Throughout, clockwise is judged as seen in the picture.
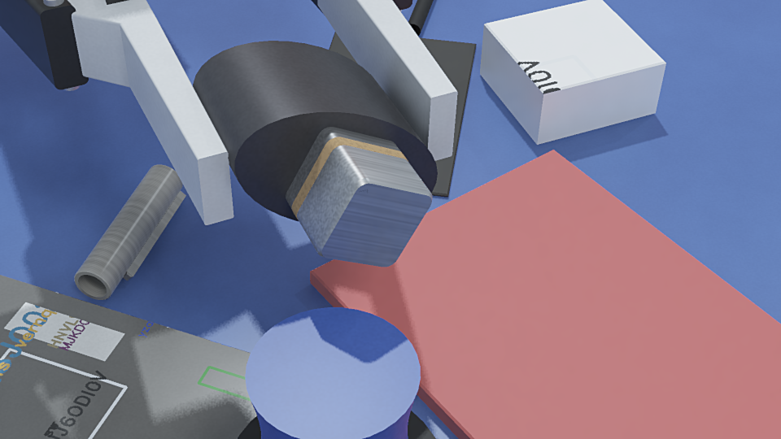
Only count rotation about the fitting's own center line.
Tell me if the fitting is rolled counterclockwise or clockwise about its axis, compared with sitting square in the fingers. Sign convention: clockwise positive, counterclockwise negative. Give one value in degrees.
31
